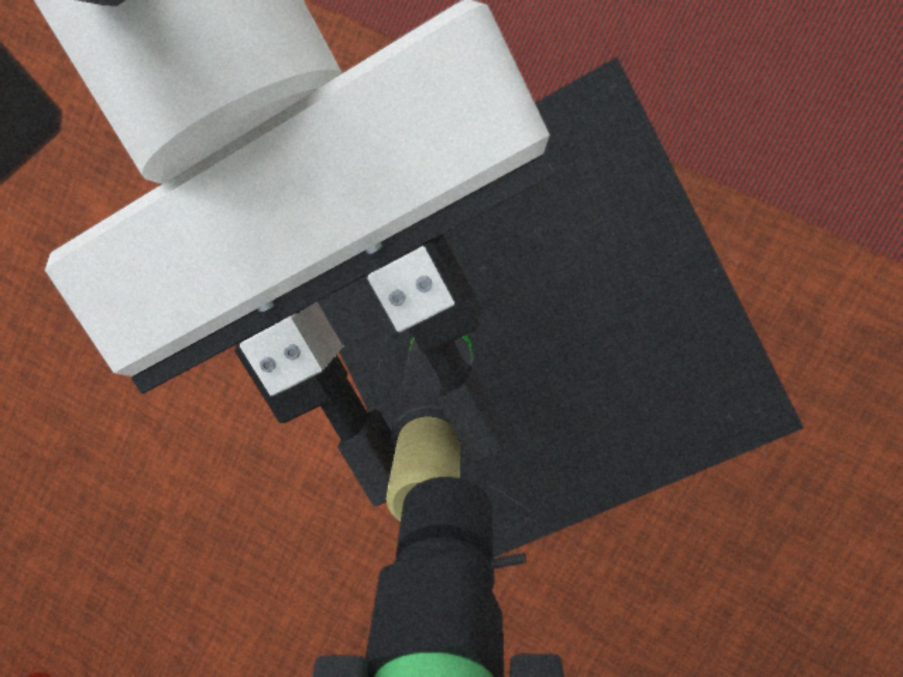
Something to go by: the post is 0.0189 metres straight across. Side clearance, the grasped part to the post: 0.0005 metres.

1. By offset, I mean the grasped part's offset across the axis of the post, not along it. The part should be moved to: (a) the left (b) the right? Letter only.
a
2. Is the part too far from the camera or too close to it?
Too close to the camera, by 1 mm.
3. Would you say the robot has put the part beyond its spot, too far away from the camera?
No
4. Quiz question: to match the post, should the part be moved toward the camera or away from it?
Away from it
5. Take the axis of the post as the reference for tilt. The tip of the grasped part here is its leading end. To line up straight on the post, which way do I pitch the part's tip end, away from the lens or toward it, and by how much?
Away from the lens, 5.7°
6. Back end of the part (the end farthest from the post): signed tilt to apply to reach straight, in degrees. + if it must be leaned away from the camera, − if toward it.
-5.7°
